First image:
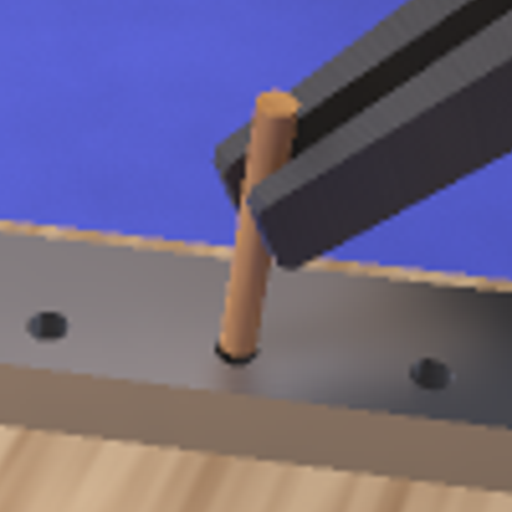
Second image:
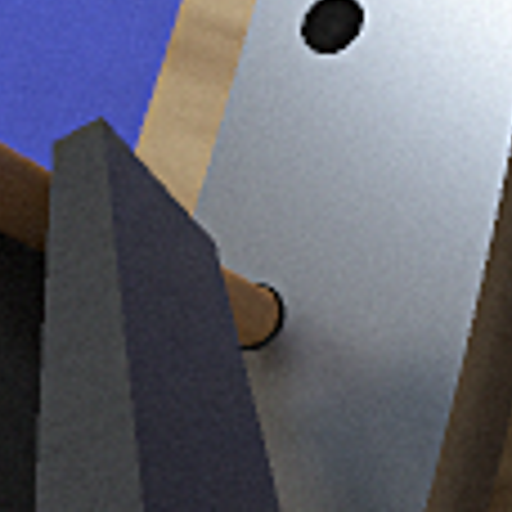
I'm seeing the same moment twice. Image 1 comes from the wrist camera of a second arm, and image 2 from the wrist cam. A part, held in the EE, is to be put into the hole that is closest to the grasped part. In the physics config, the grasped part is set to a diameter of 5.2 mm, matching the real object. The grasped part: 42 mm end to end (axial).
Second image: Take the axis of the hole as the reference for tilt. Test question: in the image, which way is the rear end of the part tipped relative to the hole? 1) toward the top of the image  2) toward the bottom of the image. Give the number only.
2
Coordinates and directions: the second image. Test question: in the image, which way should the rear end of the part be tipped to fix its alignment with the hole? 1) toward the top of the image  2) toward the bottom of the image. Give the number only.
1
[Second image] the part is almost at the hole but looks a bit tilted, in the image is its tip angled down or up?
its tip is angled up.
